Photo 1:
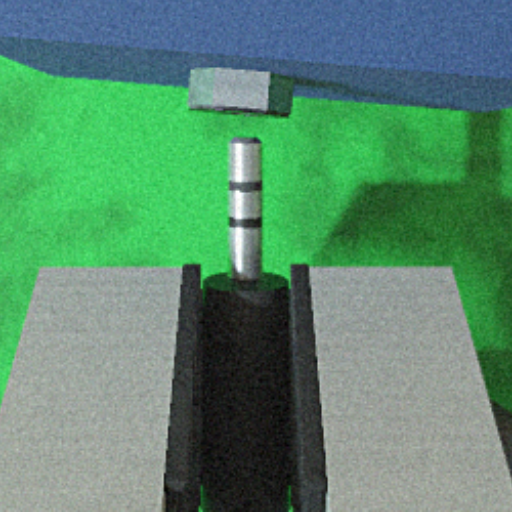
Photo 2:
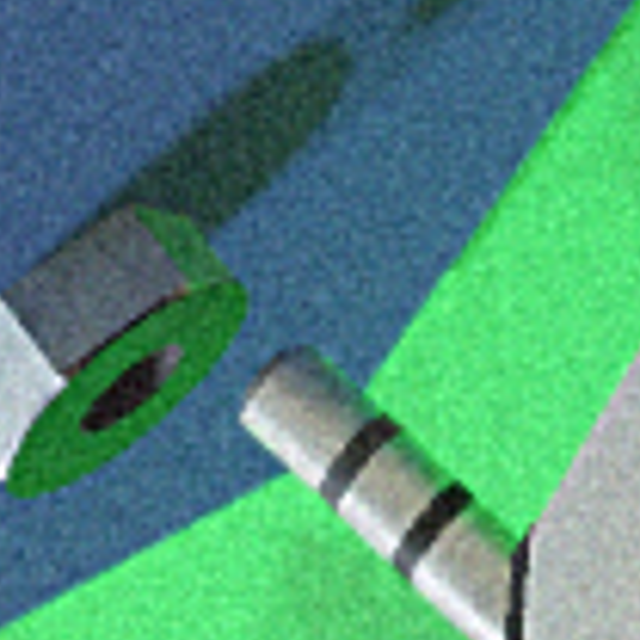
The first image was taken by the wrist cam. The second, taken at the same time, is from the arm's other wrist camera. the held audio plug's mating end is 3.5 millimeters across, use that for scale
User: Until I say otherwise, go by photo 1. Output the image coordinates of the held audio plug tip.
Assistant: (245, 136)
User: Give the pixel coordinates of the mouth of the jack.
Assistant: (239, 113)
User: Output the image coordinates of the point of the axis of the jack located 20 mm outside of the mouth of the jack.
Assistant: (221, 334)
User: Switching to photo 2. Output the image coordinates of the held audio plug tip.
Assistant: (268, 374)
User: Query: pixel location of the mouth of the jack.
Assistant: (130, 388)
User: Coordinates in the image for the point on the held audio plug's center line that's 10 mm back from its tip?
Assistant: (474, 567)
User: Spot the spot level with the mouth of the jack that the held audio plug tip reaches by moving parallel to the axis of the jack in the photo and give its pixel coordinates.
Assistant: (232, 329)
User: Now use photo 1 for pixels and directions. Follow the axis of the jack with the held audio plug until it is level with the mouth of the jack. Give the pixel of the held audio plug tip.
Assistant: (247, 115)
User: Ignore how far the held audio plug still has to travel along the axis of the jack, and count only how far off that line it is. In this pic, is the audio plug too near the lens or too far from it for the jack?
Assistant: Too far
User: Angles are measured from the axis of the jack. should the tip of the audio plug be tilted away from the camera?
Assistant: yes
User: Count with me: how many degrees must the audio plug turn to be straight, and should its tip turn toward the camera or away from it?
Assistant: 6 degrees, away from the camera.
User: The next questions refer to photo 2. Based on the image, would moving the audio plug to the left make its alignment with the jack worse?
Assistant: No
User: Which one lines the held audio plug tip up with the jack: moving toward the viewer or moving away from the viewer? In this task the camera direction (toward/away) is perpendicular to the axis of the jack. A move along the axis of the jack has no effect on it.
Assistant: toward
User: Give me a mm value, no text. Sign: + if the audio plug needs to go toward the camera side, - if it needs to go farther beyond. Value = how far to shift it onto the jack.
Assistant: 3
